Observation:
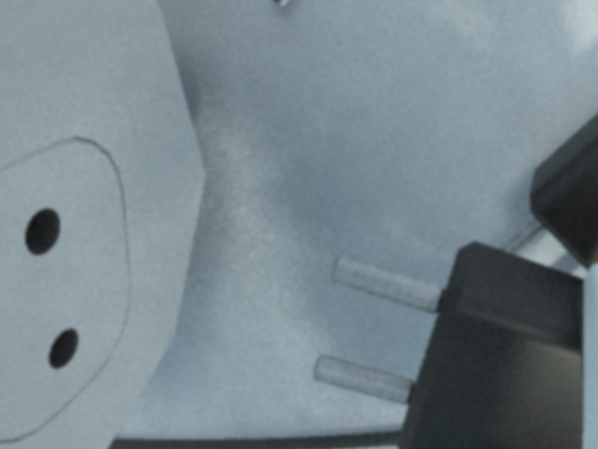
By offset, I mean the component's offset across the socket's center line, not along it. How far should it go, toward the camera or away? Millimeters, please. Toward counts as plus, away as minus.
+4.2 mm
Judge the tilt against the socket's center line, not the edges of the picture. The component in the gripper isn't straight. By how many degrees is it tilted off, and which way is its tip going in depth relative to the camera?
2.5°, tip toward the camera
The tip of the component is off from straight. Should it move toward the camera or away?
away
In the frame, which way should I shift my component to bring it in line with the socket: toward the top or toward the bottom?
bottom
